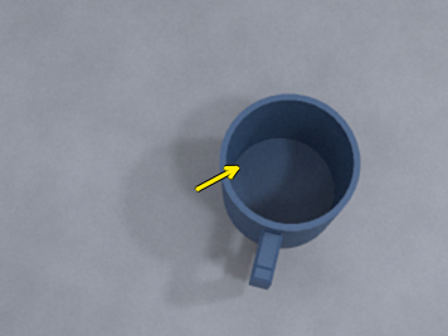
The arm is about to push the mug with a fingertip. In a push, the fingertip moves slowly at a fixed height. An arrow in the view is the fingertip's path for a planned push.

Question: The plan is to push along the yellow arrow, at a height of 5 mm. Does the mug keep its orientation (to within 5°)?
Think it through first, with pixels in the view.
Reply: The push goes from (197, 188) to (236, 168).
In the view, it goes mostly right.
The center of mass is at (281, 188). Projected to the push's height, it's at (278, 198).
The push's line passes above the center of mass.
Pushing right, above the center of mass, turns it clockwise.
Answer: No.
